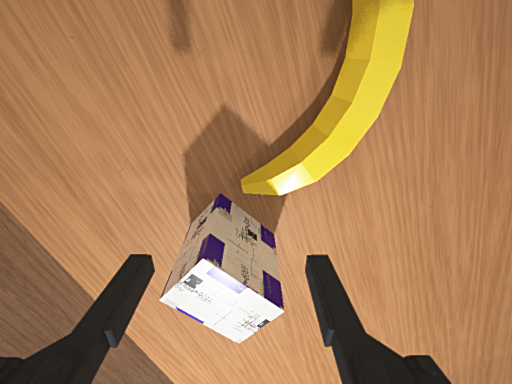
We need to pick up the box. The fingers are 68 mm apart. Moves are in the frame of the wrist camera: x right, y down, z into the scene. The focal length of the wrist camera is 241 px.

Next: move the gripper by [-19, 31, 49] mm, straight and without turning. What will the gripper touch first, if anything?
The box

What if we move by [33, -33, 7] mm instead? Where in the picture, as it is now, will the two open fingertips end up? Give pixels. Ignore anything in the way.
[228, 188] and [370, 189]

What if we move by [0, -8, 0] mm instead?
[153, 244] and [305, 244]

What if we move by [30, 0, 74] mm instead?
[235, 233] and [325, 234]

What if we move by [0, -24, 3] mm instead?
[156, 208] and [304, 209]

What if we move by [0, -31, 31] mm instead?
[176, 192] and [294, 193]

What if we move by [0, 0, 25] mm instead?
[173, 249] and [296, 249]

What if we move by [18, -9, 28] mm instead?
[206, 231] and [326, 232]

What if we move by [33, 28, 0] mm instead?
[226, 324] and [377, 324]
